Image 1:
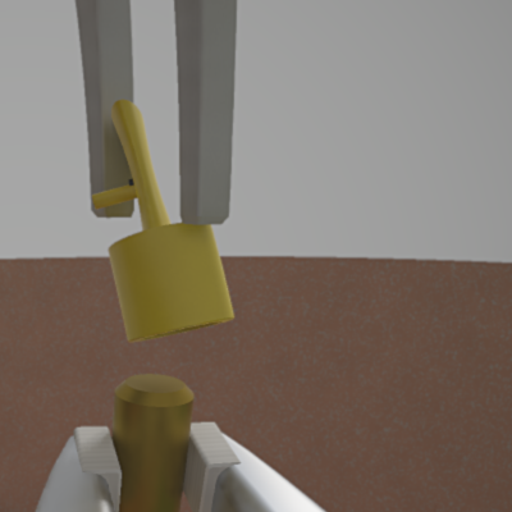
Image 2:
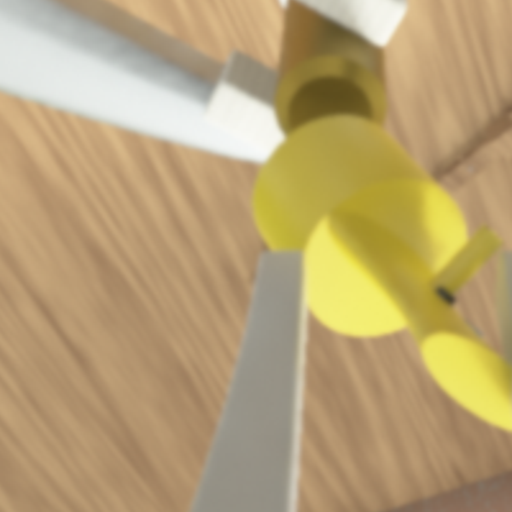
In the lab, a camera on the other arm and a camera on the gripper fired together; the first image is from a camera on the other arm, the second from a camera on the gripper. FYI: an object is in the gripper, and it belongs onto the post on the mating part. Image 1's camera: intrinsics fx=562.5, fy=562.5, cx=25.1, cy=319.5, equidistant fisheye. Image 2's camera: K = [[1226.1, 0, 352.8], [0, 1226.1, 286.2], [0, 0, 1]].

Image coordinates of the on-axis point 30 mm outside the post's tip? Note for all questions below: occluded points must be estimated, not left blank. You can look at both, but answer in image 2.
(326, 232)
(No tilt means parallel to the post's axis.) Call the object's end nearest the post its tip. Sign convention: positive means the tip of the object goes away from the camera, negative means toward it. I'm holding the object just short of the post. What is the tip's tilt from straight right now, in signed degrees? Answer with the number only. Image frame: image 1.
-15.0
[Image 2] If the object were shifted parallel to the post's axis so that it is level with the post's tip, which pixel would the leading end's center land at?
(330, 155)
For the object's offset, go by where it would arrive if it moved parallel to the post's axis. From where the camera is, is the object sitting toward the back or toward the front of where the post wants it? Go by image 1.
back
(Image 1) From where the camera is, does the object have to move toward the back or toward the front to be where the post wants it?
front
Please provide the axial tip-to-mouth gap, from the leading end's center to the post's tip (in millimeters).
9.6 mm
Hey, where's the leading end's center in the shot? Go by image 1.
(181, 331)
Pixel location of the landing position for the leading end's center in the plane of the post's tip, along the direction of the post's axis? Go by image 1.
(177, 378)
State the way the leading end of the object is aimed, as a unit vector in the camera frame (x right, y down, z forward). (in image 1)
[0.19, 0.97, -0.11]
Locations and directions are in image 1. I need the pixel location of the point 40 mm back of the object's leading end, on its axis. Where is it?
(134, 142)
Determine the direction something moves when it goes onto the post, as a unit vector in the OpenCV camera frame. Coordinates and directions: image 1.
[-0.01, 0.98, 0.21]
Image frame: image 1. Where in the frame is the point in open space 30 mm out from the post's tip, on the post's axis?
(163, 225)
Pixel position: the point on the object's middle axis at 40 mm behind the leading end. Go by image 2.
(464, 356)
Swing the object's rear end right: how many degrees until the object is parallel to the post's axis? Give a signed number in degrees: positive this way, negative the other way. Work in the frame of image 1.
16.2
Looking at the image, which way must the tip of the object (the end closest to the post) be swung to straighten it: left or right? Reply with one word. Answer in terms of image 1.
left
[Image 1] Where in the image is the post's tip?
(155, 382)
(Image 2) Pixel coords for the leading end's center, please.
(329, 190)
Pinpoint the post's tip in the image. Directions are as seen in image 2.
(330, 115)
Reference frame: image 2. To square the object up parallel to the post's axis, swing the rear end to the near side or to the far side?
Far side
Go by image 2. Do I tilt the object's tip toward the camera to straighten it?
Yes.
